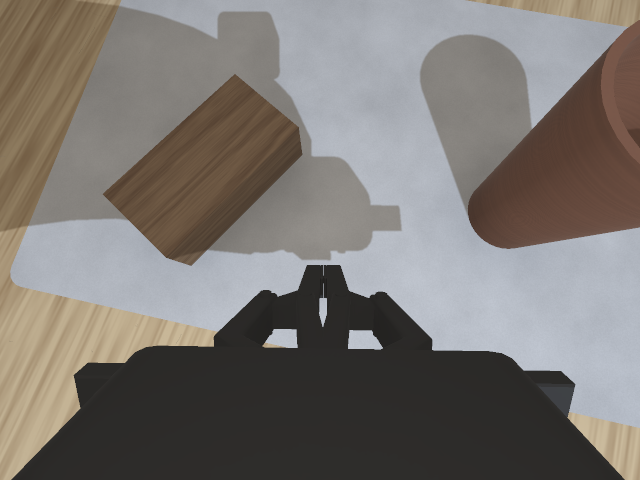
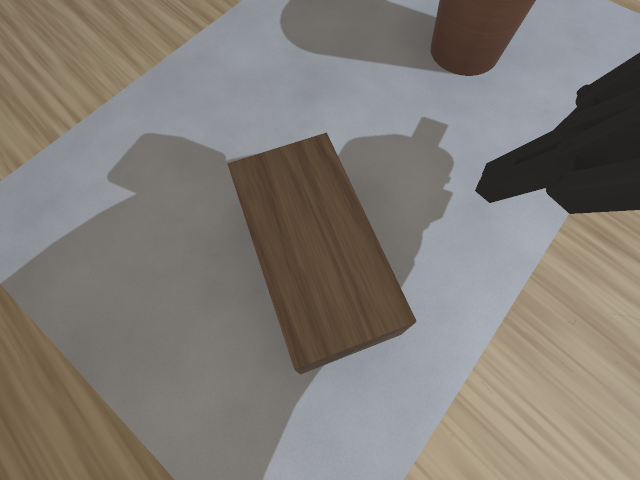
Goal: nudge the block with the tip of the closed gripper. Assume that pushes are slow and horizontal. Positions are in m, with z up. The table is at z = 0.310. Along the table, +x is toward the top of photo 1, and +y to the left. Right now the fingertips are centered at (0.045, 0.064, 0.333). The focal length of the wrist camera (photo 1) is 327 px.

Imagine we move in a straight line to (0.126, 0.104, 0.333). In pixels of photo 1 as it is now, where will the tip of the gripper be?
(251, 129)

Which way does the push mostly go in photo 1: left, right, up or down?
up

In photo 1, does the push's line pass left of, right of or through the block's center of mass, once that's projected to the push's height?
Right of it

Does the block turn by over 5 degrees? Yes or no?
Yes

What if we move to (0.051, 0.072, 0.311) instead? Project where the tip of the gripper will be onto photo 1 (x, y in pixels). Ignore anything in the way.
(309, 268)

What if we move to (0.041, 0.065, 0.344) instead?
(322, 280)

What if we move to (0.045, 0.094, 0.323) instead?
(267, 276)

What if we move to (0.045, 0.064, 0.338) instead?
(323, 273)

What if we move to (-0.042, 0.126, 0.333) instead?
(185, 468)

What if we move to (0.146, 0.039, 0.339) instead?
(367, 89)
